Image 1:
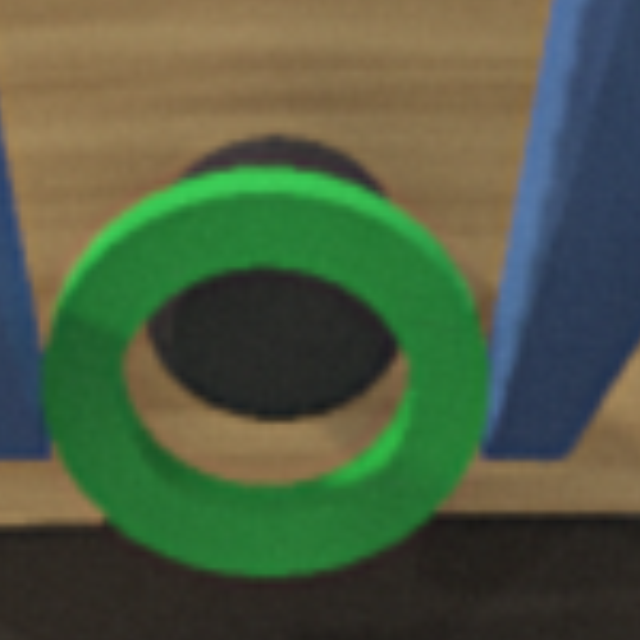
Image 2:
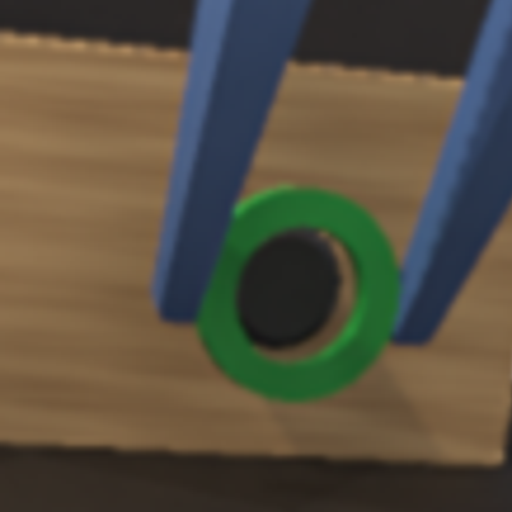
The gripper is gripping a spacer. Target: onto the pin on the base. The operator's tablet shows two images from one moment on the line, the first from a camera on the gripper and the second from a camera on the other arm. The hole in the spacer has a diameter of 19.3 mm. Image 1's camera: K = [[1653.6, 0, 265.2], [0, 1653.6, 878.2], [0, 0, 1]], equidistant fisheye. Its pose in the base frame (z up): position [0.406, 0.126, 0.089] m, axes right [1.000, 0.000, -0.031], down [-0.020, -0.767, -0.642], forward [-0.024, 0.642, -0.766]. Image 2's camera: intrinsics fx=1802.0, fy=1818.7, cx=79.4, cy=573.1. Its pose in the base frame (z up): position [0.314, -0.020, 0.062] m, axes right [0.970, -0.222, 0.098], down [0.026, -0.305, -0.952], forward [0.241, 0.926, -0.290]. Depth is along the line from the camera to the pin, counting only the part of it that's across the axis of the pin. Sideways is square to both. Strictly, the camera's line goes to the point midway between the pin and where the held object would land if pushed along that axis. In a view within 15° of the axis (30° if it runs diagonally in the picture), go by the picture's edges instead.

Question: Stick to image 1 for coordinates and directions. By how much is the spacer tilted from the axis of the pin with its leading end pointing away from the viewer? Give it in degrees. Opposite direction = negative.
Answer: 3
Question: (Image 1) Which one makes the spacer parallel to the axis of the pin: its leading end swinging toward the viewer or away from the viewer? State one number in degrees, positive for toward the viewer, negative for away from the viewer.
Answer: 3
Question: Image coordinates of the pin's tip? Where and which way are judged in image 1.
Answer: [277, 328]
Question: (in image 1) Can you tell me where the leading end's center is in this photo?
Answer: [266, 367]
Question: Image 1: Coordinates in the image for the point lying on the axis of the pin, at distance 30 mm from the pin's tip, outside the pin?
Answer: [280, 603]
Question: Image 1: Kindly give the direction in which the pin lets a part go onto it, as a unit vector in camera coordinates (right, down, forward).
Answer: [0.00, -0.77, 0.64]
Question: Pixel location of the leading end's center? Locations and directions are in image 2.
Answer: [291, 293]
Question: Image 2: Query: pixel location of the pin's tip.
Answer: [285, 287]
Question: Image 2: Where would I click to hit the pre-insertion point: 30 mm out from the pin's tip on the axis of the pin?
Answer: [361, 325]
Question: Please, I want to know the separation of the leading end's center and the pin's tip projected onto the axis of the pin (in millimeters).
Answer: 5.0
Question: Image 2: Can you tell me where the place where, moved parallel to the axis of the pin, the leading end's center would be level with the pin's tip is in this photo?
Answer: [280, 288]
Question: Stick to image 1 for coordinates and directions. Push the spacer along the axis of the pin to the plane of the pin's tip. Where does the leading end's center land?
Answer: [266, 329]
